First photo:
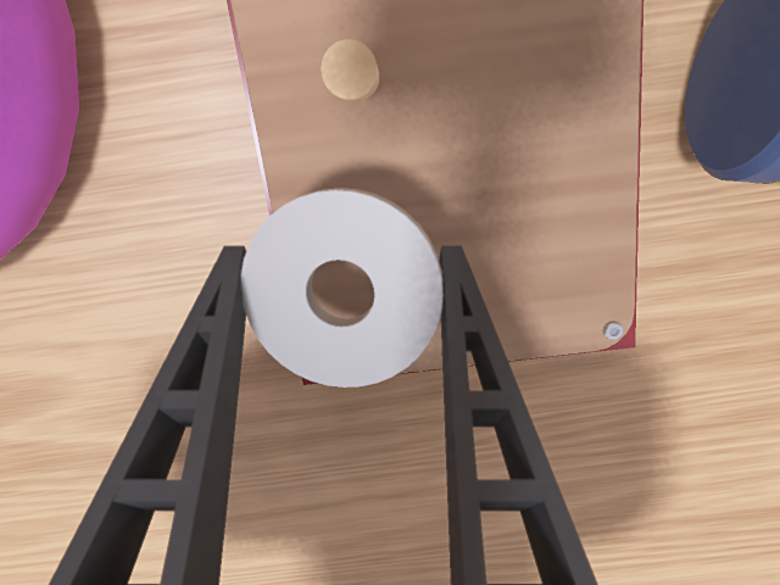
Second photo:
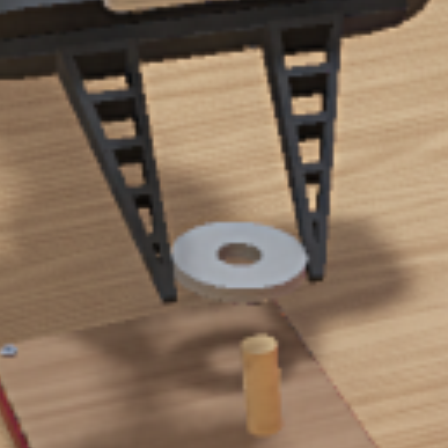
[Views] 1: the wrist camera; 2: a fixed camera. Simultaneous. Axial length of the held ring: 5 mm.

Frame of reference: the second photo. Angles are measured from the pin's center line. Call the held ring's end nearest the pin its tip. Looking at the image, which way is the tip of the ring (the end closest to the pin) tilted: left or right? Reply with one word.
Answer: left
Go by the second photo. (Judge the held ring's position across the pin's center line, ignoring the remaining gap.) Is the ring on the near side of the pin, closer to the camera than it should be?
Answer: No
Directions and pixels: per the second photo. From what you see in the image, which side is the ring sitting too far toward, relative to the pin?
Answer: The left
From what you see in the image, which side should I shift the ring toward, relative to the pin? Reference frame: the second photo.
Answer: The right
